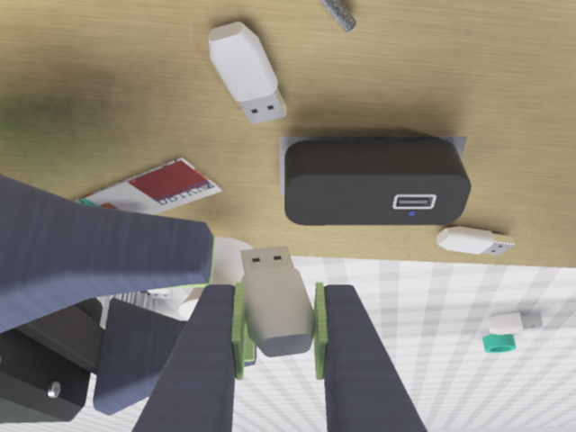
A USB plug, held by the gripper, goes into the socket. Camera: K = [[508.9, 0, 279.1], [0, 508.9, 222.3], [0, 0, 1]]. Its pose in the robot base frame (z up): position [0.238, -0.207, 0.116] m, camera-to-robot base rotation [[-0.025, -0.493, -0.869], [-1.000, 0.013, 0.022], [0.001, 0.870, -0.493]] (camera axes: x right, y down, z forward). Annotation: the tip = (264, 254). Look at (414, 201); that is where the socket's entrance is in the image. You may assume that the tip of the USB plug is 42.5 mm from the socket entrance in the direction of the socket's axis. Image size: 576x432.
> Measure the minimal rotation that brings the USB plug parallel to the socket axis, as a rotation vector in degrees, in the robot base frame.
[-9, -16, 3]
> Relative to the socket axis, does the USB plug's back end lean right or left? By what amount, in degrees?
right, 12°
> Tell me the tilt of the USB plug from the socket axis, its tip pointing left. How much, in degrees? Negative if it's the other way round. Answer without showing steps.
12
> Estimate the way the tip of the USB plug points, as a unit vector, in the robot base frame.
[-0.53, 0.17, -0.83]
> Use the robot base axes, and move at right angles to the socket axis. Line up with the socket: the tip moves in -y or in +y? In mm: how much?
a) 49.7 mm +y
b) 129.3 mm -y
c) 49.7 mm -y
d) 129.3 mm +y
c
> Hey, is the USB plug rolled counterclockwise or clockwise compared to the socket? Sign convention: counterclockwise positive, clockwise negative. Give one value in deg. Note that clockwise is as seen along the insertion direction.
0
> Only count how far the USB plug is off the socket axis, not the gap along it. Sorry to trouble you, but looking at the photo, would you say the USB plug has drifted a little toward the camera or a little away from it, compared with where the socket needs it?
toward
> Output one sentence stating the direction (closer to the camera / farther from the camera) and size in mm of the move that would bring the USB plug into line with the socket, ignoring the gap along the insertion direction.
Move it 28.9 mm farther from the camera.
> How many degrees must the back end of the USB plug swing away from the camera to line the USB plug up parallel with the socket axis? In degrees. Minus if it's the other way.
14
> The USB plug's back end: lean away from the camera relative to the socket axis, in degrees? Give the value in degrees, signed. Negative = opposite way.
-14
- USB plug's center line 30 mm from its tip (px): (283, 329)
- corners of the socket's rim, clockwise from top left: (397, 196), (433, 196), (430, 206), (395, 206)
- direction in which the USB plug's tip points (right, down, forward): [-0.16, -0.46, 0.88]
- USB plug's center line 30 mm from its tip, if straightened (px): (261, 358)
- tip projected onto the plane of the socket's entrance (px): (267, 155)
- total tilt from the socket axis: 19°
